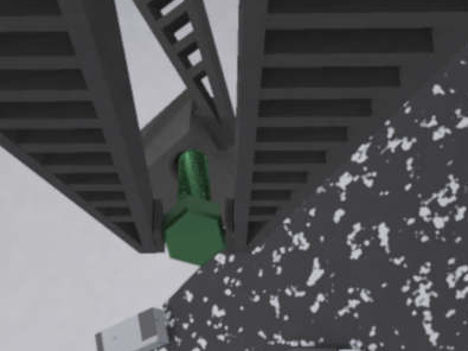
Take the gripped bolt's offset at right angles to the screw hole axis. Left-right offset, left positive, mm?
-2 mm
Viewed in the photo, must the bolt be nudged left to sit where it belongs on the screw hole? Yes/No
Yes
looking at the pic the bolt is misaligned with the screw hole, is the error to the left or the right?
to the right
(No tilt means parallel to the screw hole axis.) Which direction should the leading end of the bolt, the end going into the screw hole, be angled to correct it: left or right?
right
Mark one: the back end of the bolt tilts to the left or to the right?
right
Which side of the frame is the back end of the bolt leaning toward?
Right
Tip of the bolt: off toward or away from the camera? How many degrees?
Away, 2°
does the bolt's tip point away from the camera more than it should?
yes
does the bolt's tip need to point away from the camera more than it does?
no
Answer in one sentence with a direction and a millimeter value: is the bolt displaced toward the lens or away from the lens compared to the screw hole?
It is displaced 3 mm toward the lens.
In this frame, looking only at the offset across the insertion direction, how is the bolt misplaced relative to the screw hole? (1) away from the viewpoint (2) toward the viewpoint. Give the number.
2
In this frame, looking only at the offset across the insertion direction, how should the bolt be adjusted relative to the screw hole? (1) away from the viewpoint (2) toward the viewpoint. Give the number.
1
